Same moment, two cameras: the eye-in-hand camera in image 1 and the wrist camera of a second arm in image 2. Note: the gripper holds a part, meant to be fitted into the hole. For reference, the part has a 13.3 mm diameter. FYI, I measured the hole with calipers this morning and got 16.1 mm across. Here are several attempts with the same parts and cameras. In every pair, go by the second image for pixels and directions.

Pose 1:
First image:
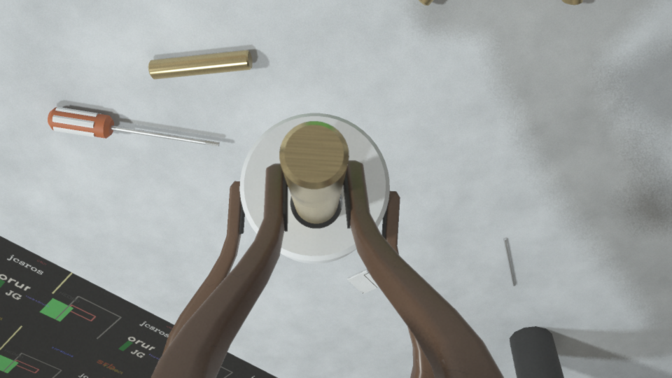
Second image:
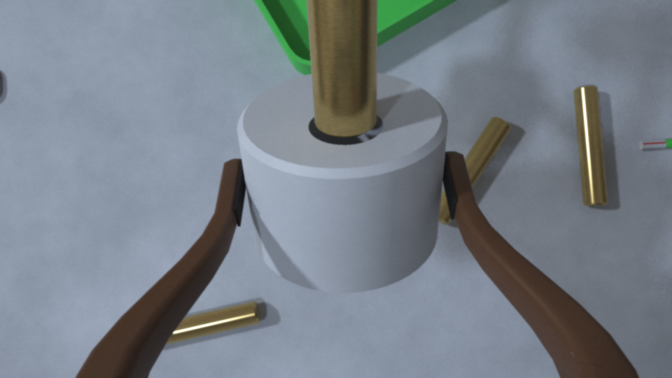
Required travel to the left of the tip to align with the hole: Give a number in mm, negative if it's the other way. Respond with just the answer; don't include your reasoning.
0
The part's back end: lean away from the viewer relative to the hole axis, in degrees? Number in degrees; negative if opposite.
0
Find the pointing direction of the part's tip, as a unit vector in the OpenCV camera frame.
[0.04, 0.80, 0.59]

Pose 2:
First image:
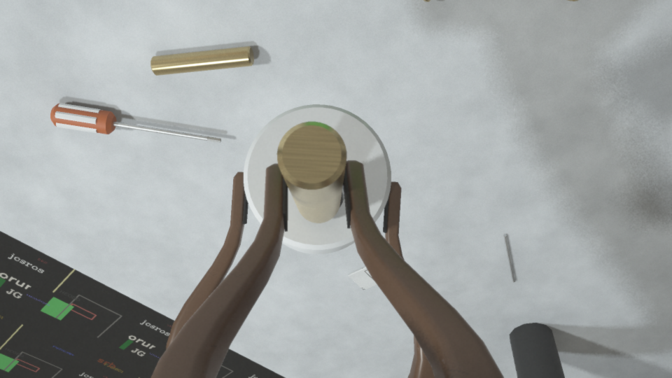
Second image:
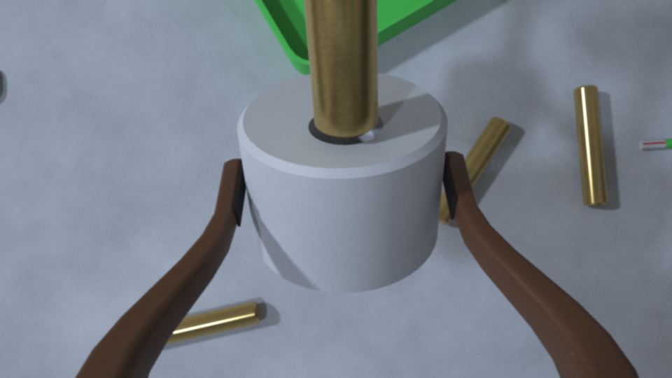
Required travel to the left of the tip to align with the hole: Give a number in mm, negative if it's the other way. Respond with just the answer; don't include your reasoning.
0
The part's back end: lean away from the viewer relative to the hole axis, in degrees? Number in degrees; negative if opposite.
0
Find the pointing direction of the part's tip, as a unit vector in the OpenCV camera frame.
[0.05, 0.80, 0.60]

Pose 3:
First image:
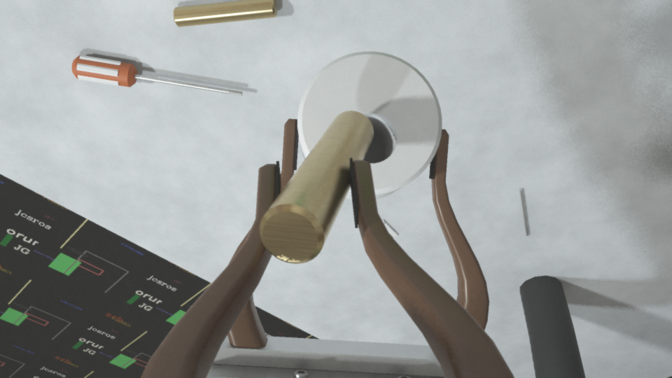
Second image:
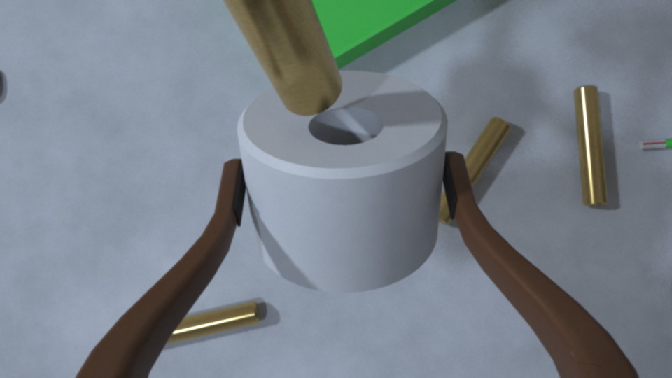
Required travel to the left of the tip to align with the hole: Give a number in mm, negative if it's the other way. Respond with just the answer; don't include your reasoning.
-7
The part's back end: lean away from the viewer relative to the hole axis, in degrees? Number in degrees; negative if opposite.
-29
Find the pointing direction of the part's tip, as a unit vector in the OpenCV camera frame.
[0.23, 0.40, 0.89]

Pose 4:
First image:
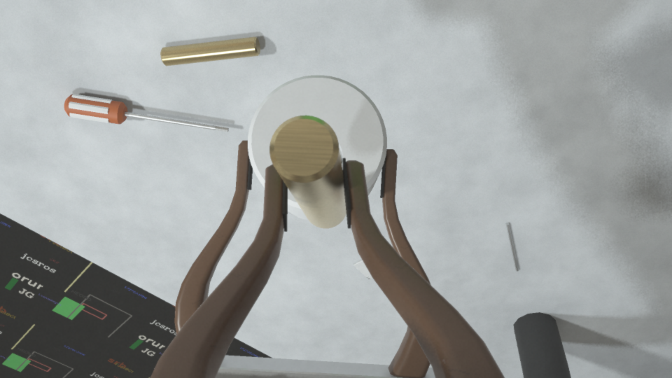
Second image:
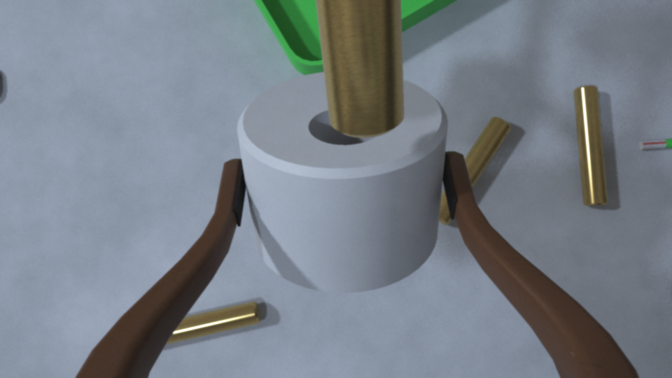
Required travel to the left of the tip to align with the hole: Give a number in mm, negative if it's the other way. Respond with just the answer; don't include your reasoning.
+4
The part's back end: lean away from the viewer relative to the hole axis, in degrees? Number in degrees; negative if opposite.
+2
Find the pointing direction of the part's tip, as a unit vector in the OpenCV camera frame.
[0.09, 0.82, 0.57]
